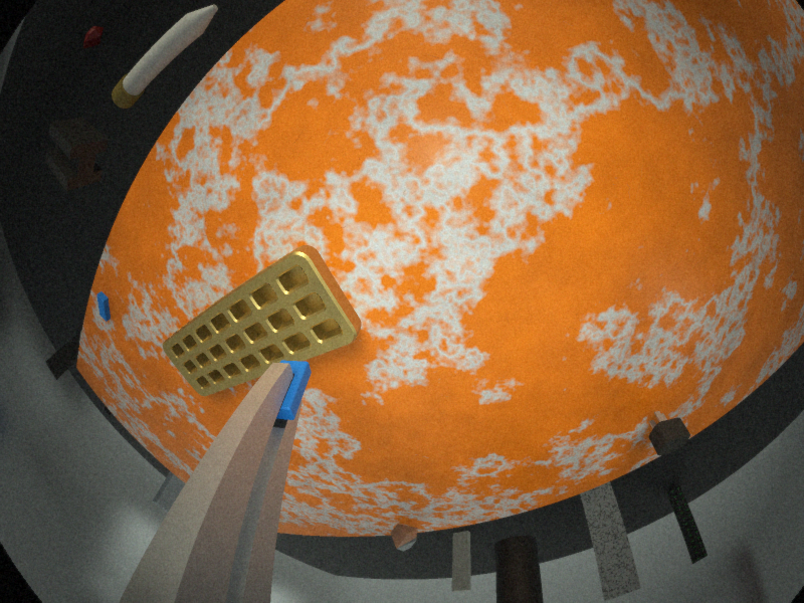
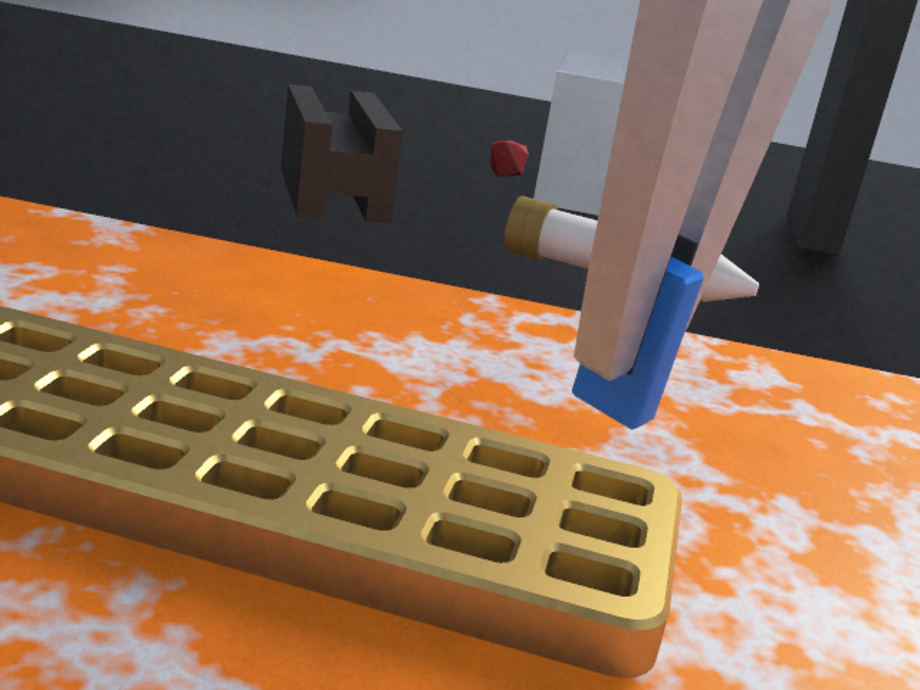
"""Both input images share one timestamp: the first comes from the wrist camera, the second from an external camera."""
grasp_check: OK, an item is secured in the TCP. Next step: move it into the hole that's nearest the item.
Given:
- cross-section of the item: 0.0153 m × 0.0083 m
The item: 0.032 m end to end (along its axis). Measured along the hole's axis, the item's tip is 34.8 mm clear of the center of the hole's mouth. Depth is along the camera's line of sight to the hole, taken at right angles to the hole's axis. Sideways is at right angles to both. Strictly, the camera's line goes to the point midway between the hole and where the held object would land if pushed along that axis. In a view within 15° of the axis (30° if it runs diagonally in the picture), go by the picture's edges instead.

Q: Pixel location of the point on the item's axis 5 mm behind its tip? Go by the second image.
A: (618, 385)

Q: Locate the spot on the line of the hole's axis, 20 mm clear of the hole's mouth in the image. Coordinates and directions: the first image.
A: (314, 351)

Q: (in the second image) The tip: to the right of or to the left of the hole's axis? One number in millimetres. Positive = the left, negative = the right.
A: +3

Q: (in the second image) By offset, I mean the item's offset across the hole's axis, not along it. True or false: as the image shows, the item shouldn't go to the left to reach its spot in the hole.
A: True

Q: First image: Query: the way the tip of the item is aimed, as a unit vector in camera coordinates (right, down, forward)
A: [-0.02, -0.46, 0.89]

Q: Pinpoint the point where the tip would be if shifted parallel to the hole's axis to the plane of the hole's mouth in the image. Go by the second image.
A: (576, 557)

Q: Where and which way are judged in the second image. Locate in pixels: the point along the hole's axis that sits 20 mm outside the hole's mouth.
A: (610, 484)

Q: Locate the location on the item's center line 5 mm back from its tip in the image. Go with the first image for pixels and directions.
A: (293, 372)

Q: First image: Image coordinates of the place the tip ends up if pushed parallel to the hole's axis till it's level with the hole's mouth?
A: (319, 329)

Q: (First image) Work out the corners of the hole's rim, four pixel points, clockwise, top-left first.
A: (310, 328), (332, 319), (342, 333), (319, 342)

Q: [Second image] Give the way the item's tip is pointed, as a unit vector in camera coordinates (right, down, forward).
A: [-0.21, 0.86, 0.46]

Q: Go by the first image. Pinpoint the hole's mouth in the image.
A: (326, 331)

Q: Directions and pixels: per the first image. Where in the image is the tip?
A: (296, 366)

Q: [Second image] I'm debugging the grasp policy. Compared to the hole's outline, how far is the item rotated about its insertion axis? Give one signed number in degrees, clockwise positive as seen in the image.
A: 26°

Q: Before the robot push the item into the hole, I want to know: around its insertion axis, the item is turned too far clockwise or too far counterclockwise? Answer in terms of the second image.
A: Too far clockwise

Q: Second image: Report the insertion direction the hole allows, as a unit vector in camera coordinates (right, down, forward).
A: [-0.15, 0.90, 0.40]

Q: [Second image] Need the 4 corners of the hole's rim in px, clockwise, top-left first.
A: (552, 543), (635, 566), (630, 595), (543, 571)

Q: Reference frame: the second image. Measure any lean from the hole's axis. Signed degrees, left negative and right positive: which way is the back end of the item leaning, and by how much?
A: +5°

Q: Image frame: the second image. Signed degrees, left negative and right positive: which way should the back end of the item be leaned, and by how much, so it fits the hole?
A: -5°

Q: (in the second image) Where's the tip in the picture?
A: (611, 407)

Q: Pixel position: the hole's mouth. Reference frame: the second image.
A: (590, 568)

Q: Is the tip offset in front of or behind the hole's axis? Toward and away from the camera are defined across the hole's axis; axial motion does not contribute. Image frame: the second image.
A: behind

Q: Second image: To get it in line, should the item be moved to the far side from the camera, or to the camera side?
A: To the camera side, 3 mm.
